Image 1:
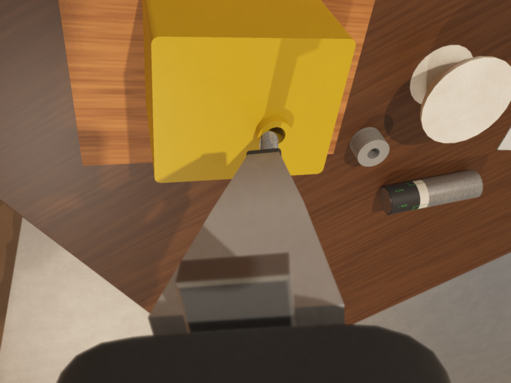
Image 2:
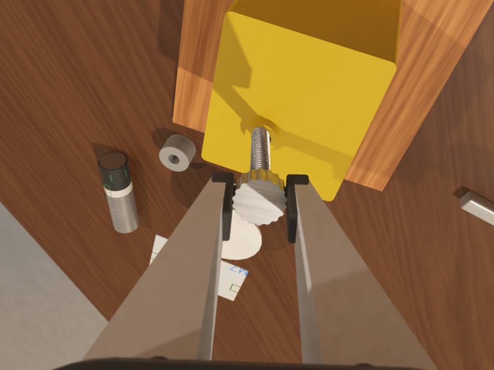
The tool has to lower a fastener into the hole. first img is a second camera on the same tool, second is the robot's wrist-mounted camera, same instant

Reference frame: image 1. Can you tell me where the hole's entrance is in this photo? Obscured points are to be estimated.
(274, 136)
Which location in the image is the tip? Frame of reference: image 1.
(269, 139)
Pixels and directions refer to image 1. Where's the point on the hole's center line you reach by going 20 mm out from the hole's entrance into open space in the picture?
(287, 164)
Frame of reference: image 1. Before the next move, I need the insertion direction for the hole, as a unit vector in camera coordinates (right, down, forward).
[-0.22, -0.66, 0.72]
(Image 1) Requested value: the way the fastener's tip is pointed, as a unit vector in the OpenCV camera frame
[0.03, -0.51, 0.86]
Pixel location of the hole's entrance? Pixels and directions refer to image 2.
(260, 137)
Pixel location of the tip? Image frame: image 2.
(260, 134)
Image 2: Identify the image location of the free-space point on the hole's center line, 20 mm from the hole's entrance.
(249, 165)
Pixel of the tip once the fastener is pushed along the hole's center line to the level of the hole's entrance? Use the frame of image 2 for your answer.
(261, 132)
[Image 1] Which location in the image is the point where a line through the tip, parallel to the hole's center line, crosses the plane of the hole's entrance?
(268, 137)
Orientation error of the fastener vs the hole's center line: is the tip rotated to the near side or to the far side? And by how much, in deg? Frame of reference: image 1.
far side, 16°
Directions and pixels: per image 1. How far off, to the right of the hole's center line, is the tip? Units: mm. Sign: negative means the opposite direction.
-3
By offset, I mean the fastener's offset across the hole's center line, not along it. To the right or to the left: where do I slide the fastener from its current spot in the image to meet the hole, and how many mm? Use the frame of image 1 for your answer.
To the right, 3 mm
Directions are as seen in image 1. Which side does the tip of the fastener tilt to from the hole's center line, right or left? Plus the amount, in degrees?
right, 9°
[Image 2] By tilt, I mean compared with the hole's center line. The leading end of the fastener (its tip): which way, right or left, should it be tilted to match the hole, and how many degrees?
Right, 9°
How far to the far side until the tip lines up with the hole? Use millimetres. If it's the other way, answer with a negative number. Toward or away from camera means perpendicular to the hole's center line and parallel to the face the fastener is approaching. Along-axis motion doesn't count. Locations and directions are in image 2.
3
